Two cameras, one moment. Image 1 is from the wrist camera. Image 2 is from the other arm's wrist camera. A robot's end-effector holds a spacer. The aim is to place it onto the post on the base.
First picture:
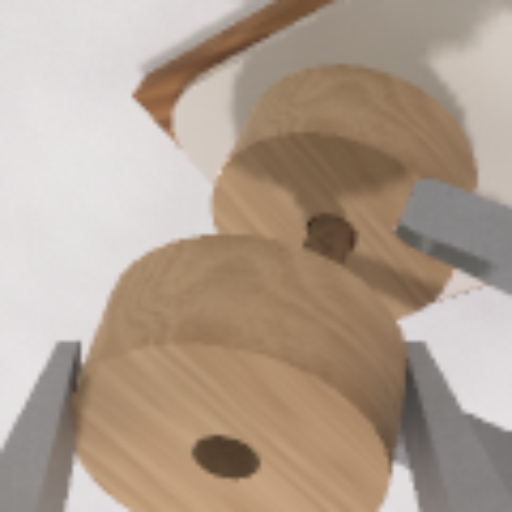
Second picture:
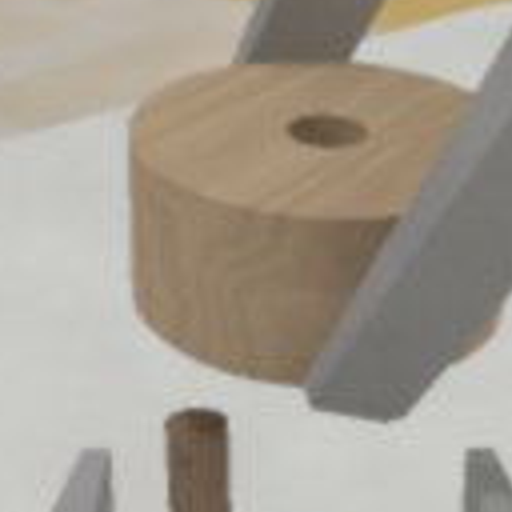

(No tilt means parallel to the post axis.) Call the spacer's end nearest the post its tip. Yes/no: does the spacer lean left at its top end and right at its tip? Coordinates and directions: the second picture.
no
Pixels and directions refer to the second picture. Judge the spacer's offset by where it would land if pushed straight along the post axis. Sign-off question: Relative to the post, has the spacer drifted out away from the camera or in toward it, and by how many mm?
Out away from the camera, 3.4 mm
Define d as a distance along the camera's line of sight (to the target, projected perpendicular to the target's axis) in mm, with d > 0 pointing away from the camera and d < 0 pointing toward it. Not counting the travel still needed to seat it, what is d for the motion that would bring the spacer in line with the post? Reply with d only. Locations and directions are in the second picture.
-3.4
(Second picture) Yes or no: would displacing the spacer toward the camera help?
Yes
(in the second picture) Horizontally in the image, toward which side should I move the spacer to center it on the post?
The left.
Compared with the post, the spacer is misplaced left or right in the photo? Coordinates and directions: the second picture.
Right
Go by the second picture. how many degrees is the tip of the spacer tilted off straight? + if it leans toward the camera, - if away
-6°
